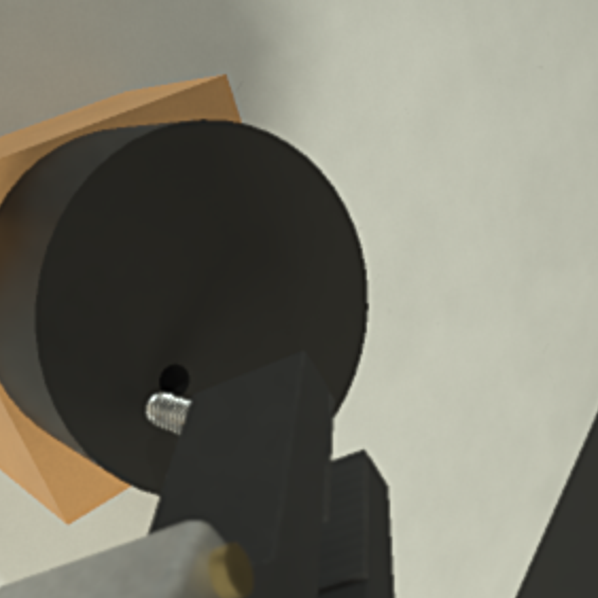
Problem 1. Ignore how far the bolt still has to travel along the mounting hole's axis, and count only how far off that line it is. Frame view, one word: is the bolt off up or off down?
down

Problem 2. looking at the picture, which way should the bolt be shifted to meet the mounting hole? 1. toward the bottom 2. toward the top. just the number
2

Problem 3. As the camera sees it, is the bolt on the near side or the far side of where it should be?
the near side

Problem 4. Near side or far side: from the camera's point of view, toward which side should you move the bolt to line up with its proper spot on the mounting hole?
Far side
